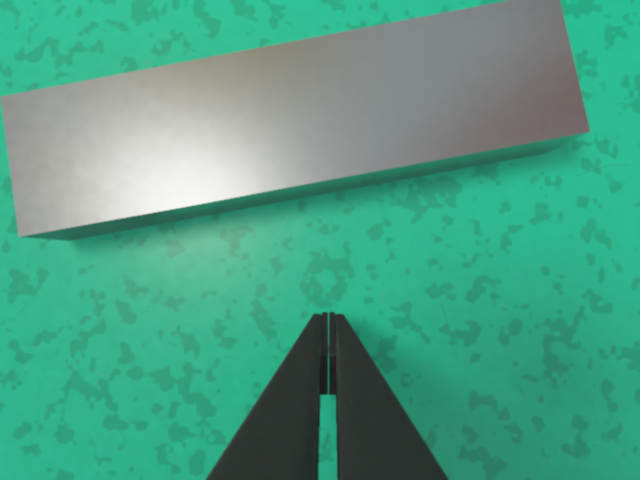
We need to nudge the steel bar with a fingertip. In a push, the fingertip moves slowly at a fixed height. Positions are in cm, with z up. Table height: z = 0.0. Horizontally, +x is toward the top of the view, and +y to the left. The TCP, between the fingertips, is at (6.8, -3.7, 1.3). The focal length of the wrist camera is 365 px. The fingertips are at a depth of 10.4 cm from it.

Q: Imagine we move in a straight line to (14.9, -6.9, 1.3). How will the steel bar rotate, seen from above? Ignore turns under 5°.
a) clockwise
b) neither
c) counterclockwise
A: c
